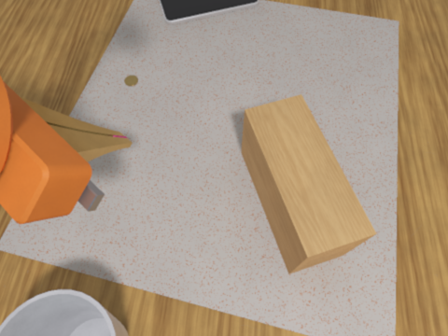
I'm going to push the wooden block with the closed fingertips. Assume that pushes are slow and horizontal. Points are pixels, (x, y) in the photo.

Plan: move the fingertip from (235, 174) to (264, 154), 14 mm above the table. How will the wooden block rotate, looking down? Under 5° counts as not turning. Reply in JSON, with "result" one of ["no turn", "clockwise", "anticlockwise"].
{"result": "clockwise"}
